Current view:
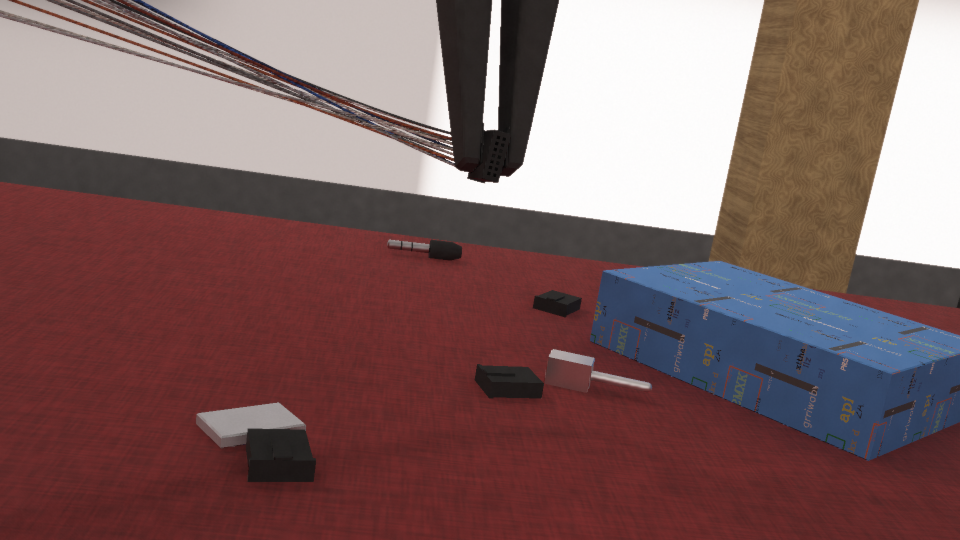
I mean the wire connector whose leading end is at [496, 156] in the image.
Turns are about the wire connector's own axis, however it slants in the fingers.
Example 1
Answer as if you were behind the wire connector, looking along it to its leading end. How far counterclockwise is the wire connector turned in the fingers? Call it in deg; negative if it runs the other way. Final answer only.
8
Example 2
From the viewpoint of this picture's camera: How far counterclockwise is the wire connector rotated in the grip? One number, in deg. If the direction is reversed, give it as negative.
-8
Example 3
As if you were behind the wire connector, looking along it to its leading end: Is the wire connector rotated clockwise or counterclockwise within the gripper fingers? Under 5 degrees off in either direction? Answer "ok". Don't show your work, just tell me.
Counterclockwise
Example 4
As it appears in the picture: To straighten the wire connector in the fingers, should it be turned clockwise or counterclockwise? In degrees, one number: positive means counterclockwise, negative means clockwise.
8
